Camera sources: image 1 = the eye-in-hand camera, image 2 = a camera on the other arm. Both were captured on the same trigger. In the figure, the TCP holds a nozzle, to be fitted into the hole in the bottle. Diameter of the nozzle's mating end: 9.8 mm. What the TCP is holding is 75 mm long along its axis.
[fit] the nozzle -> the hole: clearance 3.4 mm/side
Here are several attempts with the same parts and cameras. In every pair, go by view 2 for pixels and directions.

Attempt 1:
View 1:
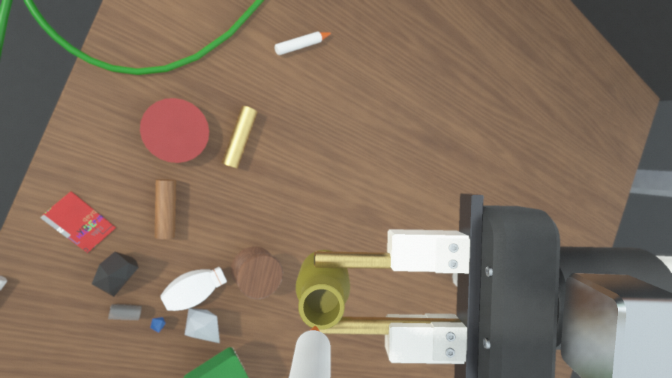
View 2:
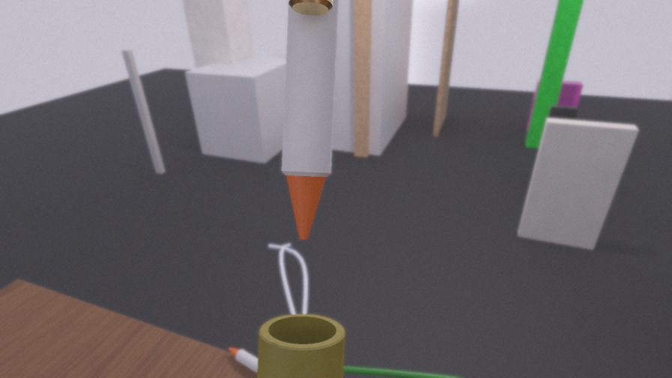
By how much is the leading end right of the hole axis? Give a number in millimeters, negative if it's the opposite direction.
-1

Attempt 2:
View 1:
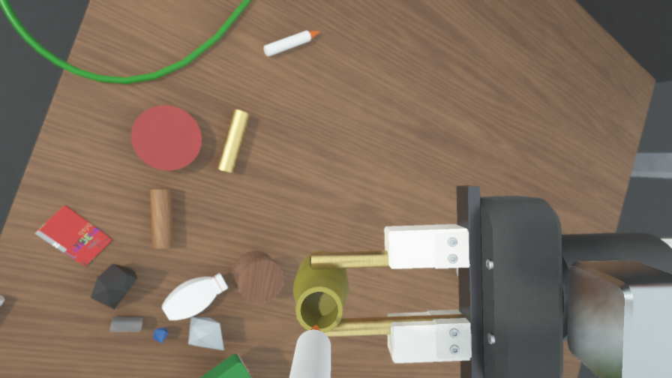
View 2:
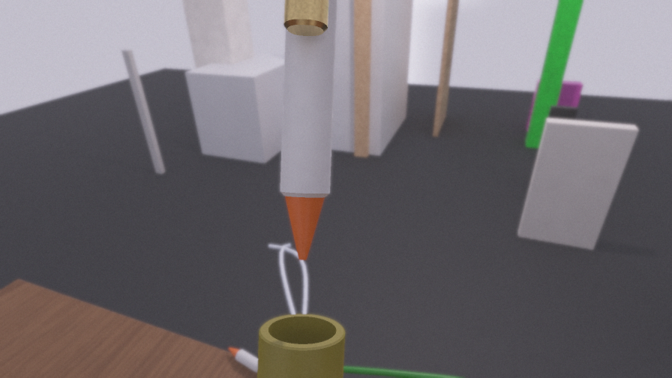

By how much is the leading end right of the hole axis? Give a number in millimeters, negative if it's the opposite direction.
-1
